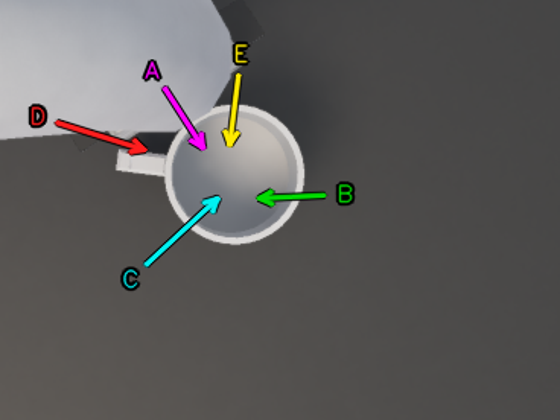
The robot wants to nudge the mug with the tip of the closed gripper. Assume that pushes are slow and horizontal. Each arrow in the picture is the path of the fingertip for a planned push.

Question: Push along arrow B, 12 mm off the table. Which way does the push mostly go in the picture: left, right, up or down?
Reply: left

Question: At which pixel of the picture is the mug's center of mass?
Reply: (222, 173)

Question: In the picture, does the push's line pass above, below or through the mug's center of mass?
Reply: Below it

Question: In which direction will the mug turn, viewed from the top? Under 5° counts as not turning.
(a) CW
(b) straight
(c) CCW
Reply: a
